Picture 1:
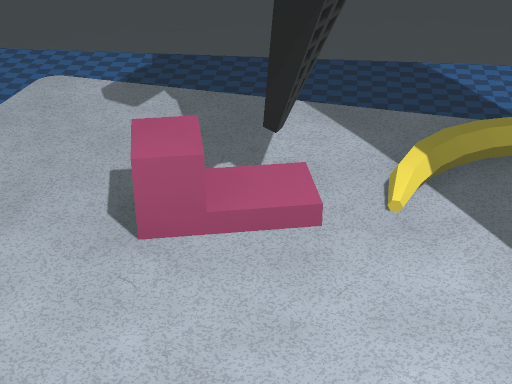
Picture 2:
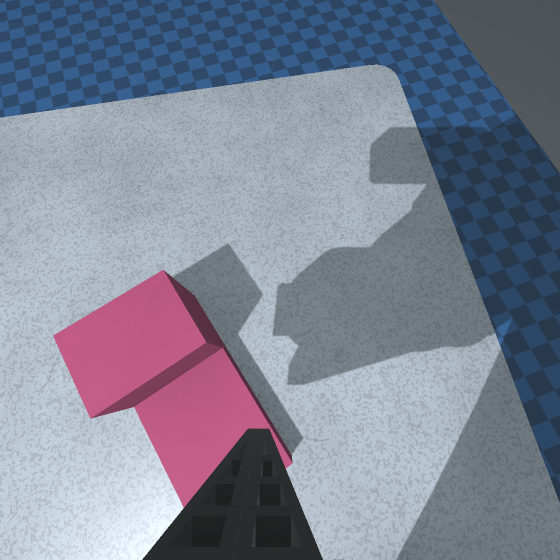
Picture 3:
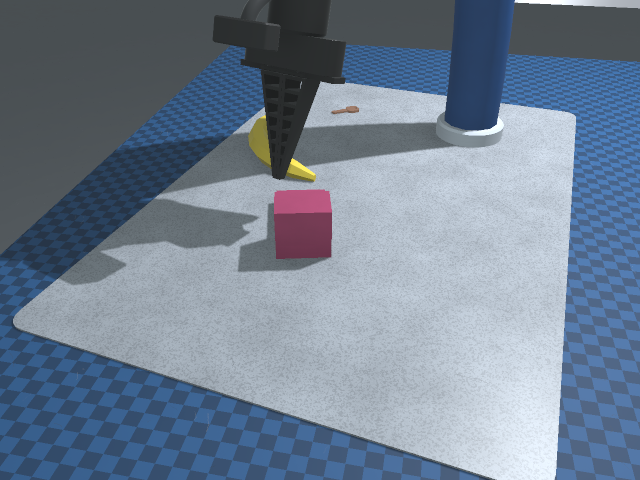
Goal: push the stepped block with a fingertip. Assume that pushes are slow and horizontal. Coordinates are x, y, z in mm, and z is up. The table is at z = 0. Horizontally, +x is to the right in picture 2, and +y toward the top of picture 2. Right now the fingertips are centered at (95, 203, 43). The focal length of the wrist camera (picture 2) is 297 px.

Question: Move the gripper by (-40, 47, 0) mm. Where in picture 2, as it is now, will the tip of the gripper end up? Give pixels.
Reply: (175, 328)

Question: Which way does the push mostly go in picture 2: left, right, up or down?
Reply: up

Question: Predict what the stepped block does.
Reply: It slides, and turns counterclockwise by about 20° (seen from above).
